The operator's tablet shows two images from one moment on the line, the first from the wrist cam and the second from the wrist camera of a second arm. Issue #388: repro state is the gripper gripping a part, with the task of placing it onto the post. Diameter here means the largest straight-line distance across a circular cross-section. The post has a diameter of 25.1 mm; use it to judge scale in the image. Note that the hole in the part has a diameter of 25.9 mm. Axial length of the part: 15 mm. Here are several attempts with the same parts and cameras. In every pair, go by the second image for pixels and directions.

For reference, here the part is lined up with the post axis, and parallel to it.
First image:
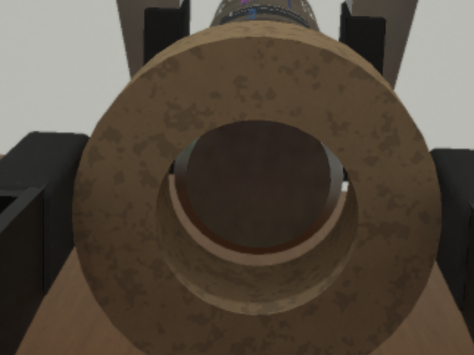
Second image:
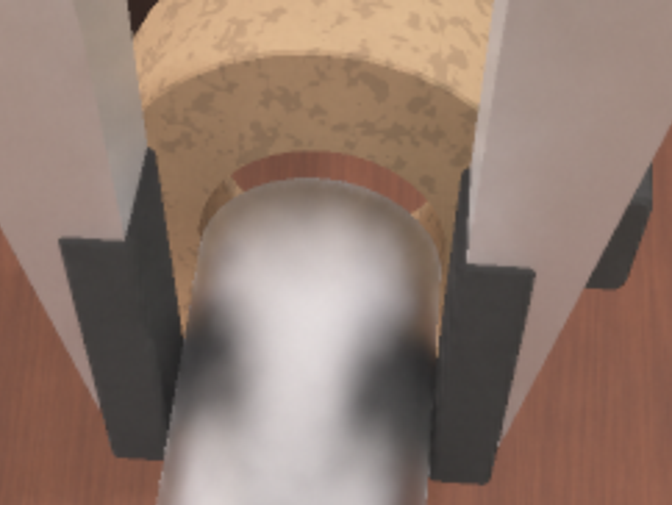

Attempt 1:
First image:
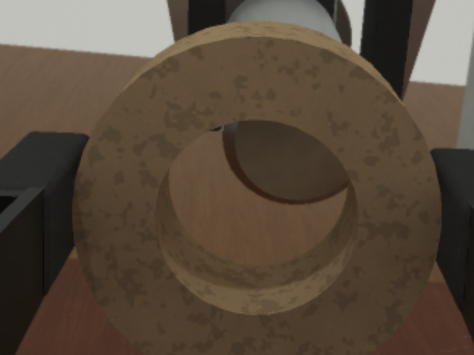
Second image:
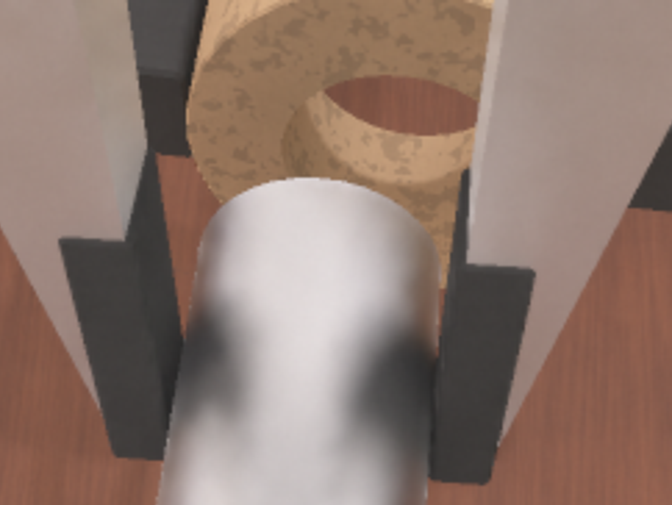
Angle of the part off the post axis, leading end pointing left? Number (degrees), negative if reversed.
3
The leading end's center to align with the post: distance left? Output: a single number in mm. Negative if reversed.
7
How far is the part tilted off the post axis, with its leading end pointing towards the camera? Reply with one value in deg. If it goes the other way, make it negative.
-8
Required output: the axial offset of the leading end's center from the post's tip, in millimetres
14

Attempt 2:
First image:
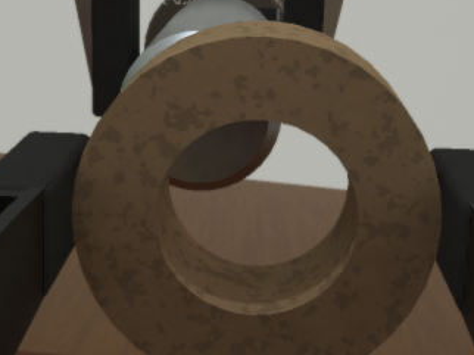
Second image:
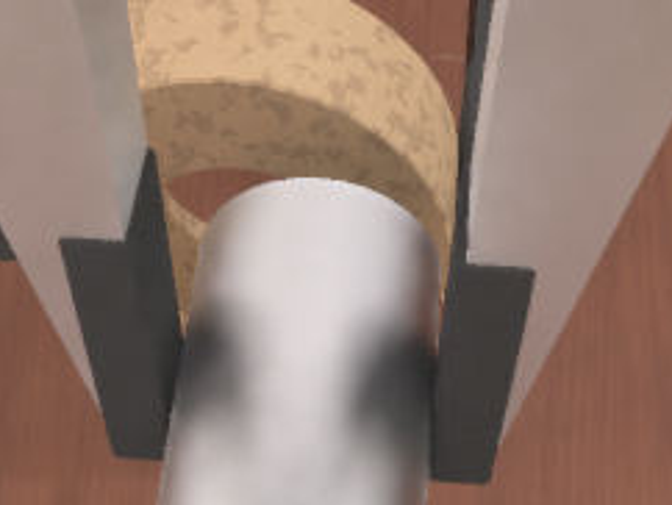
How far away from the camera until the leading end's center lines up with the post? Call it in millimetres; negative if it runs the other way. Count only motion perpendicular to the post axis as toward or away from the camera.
-9
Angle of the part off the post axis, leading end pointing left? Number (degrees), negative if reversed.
0
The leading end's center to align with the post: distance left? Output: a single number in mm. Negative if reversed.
-8
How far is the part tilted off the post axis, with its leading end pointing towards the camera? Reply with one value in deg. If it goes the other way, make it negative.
0
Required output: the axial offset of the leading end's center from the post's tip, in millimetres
6

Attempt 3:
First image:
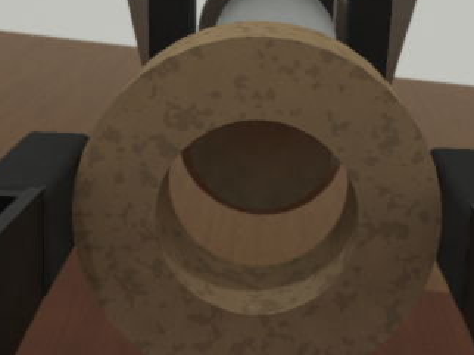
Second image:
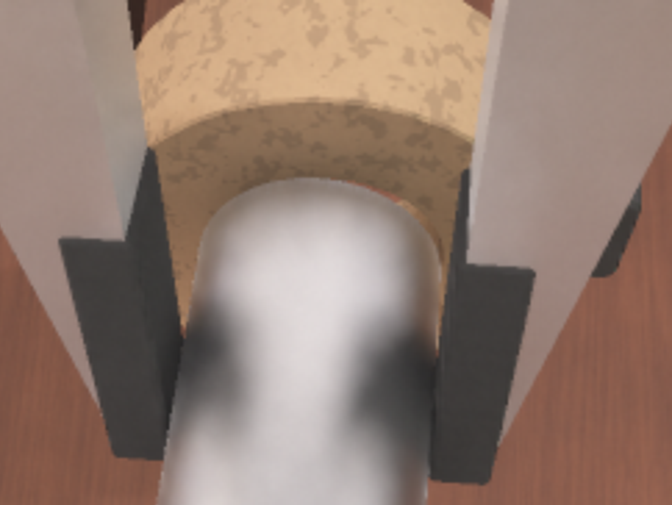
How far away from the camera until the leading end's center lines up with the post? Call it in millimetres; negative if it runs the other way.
-4
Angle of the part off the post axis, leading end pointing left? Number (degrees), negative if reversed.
-3
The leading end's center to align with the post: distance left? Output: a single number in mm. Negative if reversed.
0
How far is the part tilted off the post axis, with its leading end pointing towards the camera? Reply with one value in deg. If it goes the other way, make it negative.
-8
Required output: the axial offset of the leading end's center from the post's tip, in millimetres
4
